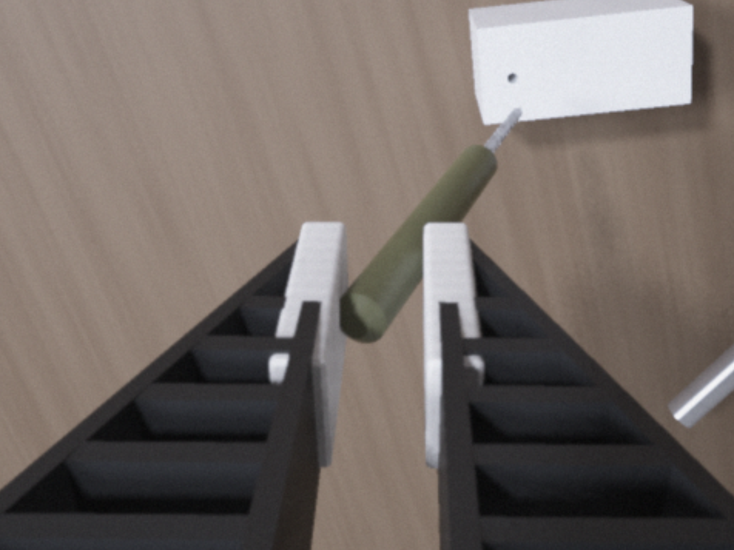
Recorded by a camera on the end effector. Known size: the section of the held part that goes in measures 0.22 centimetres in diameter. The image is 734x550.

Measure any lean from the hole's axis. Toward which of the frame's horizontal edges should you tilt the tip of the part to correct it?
Toward the bottom edge
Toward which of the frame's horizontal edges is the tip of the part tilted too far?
Toward the top edge
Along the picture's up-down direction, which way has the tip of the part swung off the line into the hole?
Upward
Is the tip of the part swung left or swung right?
It's swung right.
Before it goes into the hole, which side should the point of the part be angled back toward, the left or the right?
It should be angled back toward the left.
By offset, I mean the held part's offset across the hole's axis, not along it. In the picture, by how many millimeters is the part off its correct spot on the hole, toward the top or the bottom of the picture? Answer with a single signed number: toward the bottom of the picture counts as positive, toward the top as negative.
+2.2 mm
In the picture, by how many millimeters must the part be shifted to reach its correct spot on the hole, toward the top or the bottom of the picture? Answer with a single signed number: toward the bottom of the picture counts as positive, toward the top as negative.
-2.2 mm
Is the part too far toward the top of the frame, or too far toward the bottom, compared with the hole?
Too far toward the bottom
